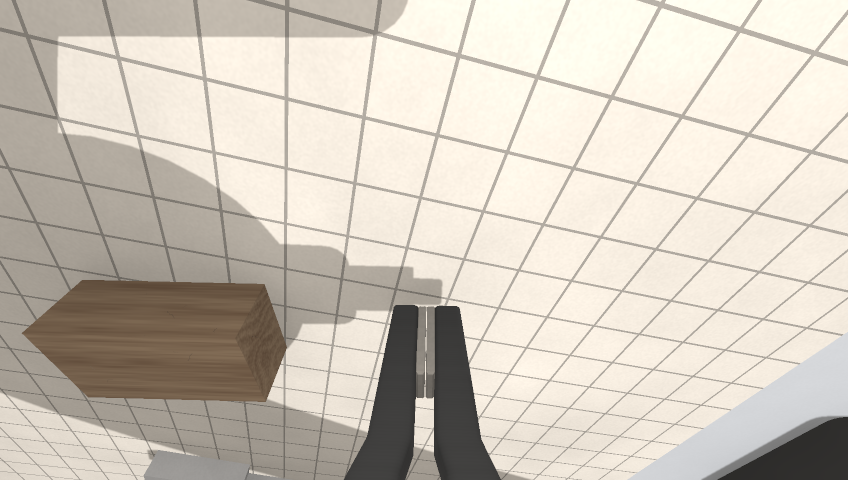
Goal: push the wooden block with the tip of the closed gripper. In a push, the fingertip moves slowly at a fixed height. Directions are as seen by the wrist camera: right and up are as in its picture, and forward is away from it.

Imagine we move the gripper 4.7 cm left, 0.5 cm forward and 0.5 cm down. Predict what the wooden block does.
It slides along with almost no turn.

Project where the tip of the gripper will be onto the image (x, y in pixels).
(242, 335)

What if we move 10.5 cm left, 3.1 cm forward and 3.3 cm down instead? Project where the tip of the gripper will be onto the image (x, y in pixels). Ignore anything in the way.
(106, 397)

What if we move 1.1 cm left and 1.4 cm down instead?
(380, 377)

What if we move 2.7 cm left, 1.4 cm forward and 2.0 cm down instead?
(330, 379)
